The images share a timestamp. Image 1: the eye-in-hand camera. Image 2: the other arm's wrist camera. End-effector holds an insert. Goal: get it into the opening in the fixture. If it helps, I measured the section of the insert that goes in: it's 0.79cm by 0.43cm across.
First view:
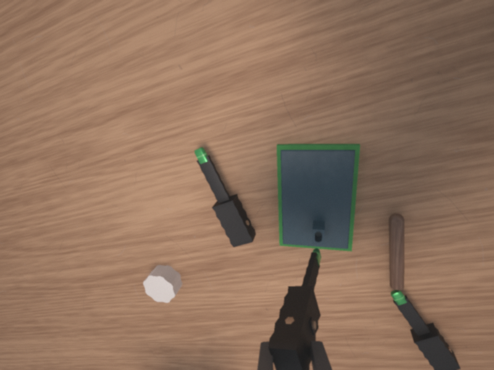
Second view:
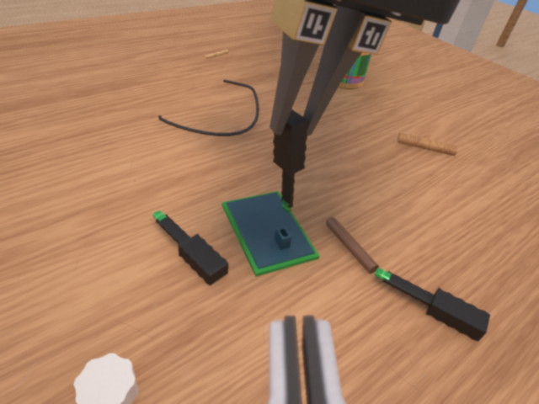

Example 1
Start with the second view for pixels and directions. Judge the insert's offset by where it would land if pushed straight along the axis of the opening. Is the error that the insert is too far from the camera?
Yes

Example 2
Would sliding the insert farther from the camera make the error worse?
Yes

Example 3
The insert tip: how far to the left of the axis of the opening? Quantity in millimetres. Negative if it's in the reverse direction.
1.0

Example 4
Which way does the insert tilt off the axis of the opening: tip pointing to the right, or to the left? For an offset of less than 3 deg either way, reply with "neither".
right

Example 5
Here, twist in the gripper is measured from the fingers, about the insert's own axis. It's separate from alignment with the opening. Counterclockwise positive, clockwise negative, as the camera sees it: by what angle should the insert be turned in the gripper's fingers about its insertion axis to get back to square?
-14°

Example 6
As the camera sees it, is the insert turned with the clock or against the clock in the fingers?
against

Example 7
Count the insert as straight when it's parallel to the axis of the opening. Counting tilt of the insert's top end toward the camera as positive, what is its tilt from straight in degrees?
4°

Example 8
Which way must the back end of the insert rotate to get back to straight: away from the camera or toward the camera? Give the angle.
Away from the camera, 4°

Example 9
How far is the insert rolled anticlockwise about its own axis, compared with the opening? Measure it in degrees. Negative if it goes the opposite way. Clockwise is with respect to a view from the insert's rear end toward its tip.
14
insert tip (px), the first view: [317, 252]
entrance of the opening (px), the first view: [318, 237]
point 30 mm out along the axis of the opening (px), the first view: [316, 264]
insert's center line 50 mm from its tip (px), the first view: [301, 312]
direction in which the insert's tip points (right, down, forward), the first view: [0.34, -0.38, 0.86]
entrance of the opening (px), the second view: [284, 232]
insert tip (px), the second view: [286, 210]
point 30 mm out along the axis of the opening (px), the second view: [289, 203]
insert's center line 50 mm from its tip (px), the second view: [289, 154]
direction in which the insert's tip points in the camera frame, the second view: [0.00, 0.71, 0.71]
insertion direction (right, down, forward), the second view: [-0.10, 0.73, 0.67]
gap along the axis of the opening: 21.1 mm
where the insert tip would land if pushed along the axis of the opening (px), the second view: [283, 230]
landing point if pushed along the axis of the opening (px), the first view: [318, 234]
